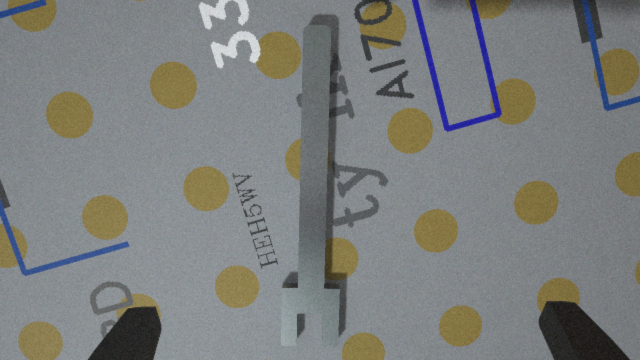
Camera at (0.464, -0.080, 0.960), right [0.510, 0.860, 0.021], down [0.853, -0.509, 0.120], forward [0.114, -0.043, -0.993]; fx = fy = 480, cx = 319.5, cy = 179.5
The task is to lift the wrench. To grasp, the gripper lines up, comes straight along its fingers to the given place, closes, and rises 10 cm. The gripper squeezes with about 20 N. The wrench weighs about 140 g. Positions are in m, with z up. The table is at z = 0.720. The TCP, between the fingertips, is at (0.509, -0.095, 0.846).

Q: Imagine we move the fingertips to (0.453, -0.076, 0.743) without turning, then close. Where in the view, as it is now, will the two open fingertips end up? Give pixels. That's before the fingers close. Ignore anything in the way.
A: (196, 97) and (409, 96)

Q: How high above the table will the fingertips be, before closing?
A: 0.023 m

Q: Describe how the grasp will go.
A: The fingers miss it, and close on air.

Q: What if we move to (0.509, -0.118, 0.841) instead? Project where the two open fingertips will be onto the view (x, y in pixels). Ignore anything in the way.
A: (87, 353) and (452, 347)
